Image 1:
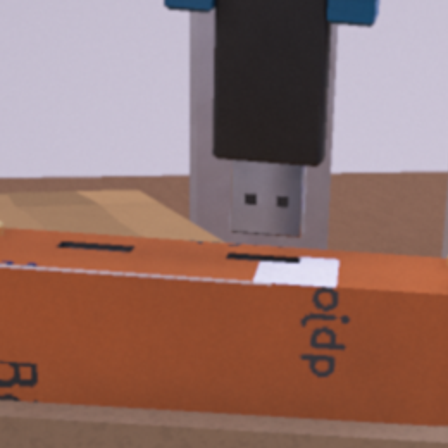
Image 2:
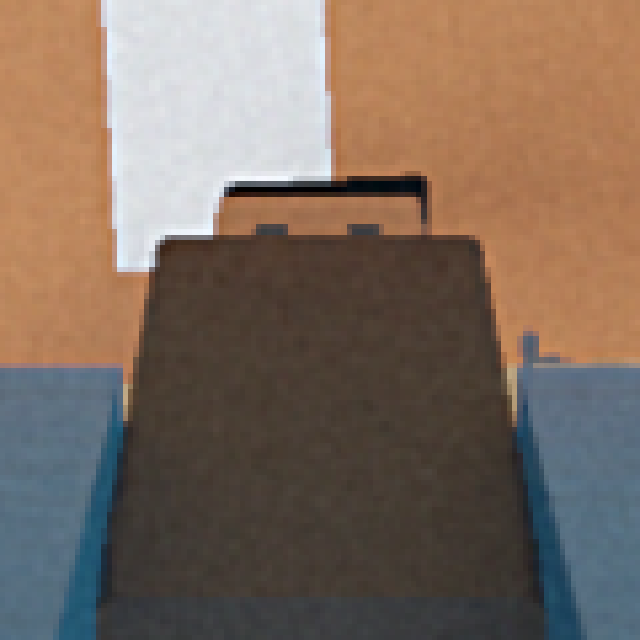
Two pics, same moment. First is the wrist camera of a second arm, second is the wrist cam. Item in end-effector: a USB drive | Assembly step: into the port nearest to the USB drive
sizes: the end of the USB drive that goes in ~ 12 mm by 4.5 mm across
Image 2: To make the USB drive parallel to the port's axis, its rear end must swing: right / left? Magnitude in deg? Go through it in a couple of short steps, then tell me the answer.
Tip at [318, 233]
30 mm back along its center line: [319, 458]
If it were straight, that would be at [319, 435]
The difference has a component of 0.2 px left
At about 21.22 px/mm, that's 0.2 / 21.22 = 0.0 mm
Its rear end leans asin(0.0 / 30) = 0° that way
Answer: 0°

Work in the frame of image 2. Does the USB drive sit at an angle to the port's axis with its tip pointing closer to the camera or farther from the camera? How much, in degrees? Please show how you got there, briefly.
Tip at [318, 233]
30 mm back along its center line: [319, 458]
If it were straight, that would be at [319, 435]
The difference has a component of 22.7 px farther from the camera
At about 20.75 px/mm, that's 22.7 / 20.75 = 1.1 mm
Its rear end leans asin(1.1 / 30) = 2° that way, so its tip points closer to the camera
Answer: 2° closer
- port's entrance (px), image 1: [263, 258]
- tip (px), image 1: [267, 232]
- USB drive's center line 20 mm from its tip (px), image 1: [271, 109]
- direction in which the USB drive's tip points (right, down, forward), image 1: [-0.08, 0.93, 0.36]
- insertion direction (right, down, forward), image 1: [-0.08, 0.92, 0.39]
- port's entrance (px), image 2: [326, 219]
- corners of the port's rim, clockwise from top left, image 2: [221, 183], [427, 173], [431, 255], [225, 264]
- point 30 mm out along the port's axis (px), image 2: [329, 410]
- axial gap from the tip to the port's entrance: 4.5 mm
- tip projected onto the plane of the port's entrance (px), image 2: [317, 209]
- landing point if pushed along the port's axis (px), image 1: [266, 259]
